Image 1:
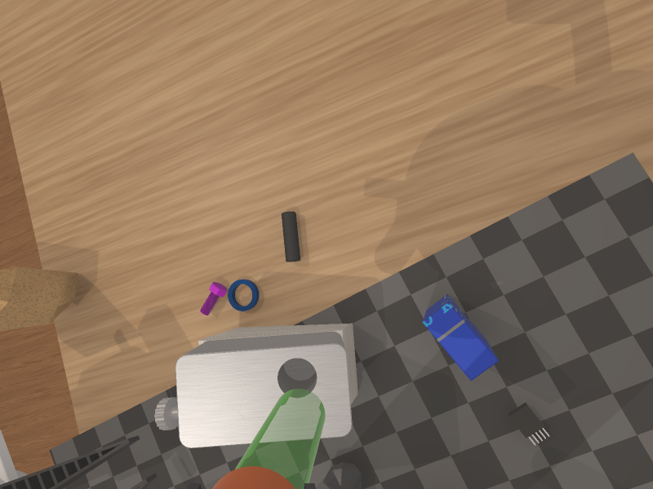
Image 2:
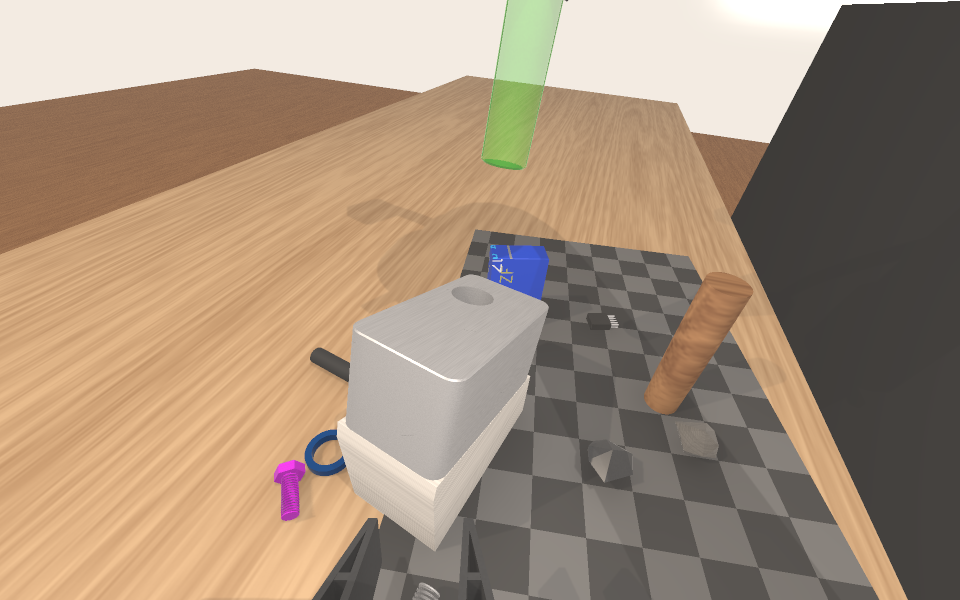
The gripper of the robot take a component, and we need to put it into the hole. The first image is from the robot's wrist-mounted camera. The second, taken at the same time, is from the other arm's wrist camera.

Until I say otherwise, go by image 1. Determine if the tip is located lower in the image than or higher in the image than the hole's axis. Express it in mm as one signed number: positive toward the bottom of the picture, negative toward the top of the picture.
-2
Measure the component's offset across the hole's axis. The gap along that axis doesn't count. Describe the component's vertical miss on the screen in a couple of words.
Too far up
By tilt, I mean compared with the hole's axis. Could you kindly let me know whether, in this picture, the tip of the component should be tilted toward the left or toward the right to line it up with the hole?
The tip should be tilted toward the left.
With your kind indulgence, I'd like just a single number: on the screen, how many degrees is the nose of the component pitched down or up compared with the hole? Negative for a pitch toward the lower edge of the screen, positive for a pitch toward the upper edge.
+1.6°
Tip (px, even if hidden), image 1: (300, 413)
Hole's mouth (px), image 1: (297, 377)
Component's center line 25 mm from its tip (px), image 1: (288, 441)
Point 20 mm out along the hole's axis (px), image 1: (294, 388)
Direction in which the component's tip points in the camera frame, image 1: [0.11, 0.02, 0.99]
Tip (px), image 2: (503, 164)
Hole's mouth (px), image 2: (472, 295)
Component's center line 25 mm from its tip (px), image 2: (515, 100)
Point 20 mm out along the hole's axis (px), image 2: (481, 257)
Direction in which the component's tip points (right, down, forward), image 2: [-0.17, 0.84, 0.51]
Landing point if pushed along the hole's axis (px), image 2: (475, 292)
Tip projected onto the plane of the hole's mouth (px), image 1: (306, 374)
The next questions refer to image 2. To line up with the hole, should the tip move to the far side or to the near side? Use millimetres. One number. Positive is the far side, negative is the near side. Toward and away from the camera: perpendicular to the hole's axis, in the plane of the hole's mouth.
-5
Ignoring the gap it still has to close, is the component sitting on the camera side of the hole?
No
